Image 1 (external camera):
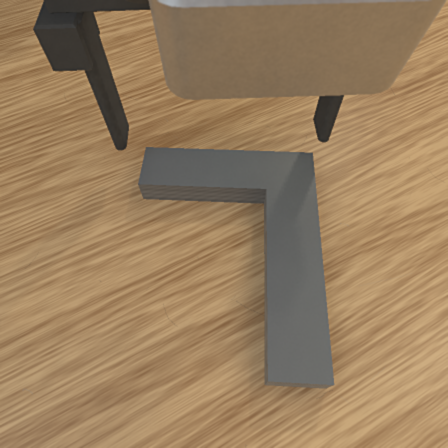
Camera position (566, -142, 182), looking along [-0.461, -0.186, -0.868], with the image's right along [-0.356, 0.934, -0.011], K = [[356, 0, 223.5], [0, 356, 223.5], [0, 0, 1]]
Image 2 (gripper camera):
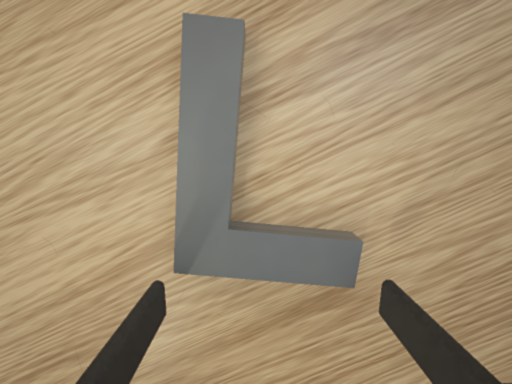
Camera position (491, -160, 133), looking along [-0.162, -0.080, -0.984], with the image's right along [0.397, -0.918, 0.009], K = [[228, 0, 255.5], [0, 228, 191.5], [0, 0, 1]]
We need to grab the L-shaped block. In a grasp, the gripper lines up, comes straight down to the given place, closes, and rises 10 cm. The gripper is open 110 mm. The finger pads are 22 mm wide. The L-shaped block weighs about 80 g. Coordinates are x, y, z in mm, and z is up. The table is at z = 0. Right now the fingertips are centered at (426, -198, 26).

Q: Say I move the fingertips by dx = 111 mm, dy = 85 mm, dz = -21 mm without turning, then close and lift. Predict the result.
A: It's held firmly, and lifts cleanly.
